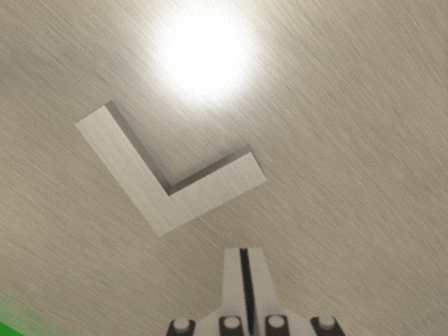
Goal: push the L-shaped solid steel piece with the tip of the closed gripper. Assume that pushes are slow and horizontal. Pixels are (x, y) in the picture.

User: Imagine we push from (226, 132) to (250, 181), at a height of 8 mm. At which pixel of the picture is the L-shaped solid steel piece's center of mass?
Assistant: (169, 176)

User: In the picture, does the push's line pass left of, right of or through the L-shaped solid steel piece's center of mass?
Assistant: Right of it

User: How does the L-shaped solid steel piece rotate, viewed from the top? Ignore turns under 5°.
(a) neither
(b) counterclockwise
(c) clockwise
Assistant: c
